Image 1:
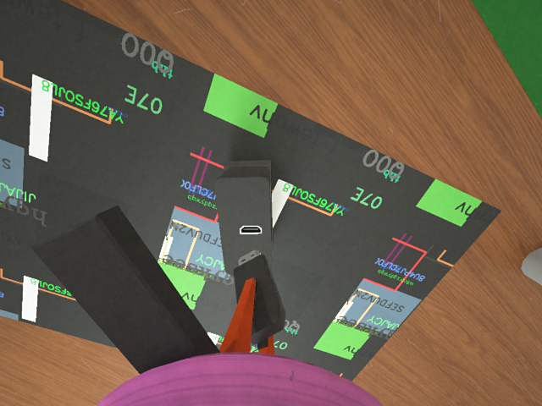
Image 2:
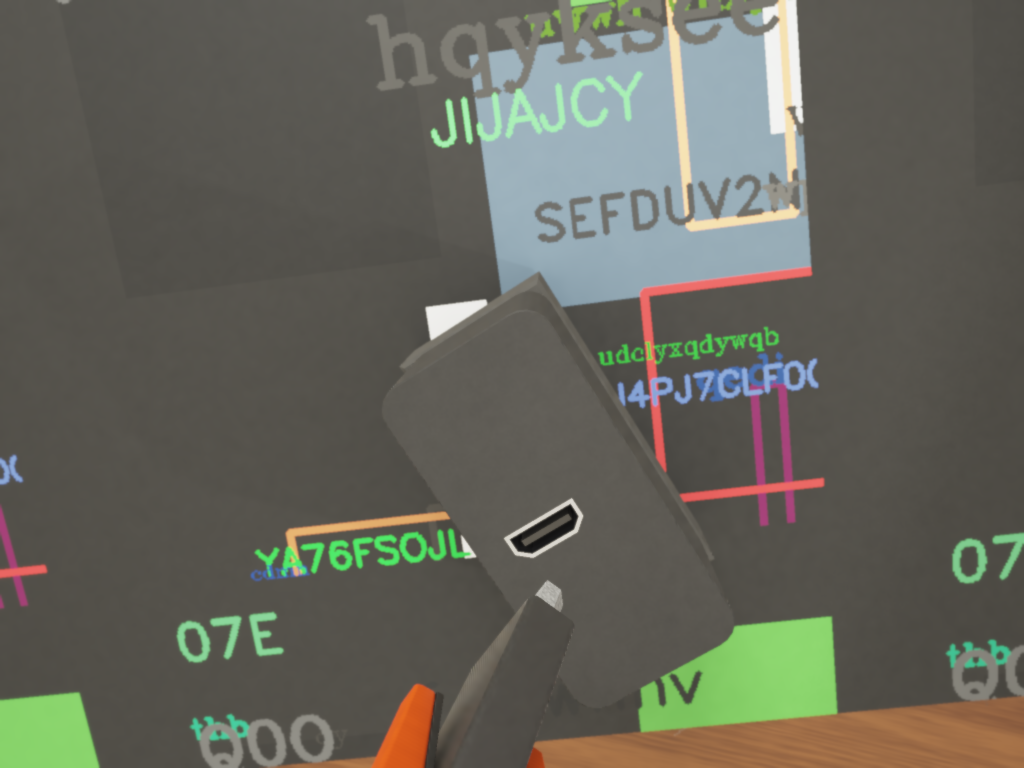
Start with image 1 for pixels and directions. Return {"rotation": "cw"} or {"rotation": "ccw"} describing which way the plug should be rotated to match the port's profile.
{"rotation": "cw"}
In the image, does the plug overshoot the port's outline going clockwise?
No.
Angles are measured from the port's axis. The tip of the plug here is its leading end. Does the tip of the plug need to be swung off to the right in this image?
Yes.
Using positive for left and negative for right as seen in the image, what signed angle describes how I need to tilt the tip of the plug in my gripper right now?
-13°
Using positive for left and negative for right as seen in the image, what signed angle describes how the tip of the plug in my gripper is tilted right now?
13°
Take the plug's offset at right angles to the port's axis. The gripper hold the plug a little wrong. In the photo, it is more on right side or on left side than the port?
Right side
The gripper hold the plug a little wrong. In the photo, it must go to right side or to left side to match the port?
Left side
